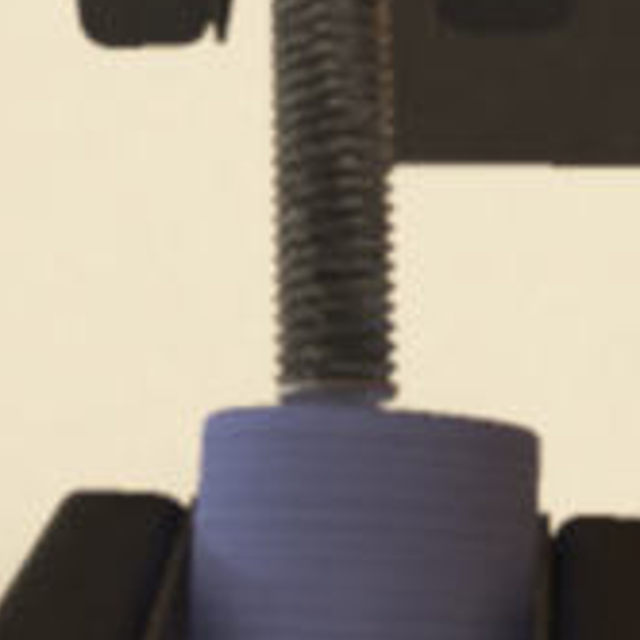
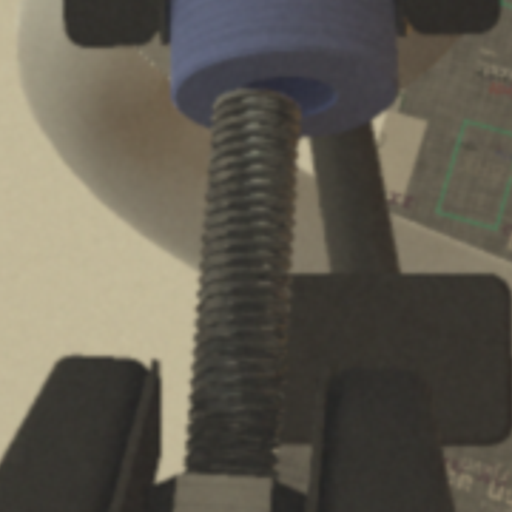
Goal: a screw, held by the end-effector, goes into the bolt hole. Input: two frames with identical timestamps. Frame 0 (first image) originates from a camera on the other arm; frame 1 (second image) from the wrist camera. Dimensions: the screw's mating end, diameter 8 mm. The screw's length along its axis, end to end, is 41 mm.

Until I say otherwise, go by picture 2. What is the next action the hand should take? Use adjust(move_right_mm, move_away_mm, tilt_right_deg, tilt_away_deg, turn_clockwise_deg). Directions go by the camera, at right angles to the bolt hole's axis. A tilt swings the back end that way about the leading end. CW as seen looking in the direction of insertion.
adjust(2.5, 2.0, 5, 3, 0)
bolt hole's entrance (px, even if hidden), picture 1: [372, 424]
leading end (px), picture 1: [336, 399]
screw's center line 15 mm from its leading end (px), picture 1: [332, 166]
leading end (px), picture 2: [257, 106]
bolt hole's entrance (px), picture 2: [285, 97]
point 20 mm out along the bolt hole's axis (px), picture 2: [291, 313]
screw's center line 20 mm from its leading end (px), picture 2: [241, 322]
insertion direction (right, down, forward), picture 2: [-0.03, -0.91, 0.41]
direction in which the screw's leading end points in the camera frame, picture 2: [0.06, -0.89, 0.45]
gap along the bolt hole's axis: 1.6 mm
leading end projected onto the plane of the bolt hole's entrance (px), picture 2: [257, 89]
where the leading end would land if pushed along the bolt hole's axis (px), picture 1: [335, 426]

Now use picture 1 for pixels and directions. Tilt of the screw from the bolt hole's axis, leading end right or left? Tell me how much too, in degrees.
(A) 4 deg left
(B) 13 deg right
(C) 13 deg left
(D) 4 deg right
D

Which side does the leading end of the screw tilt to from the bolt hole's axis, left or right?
right

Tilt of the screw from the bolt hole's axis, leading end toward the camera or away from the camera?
toward
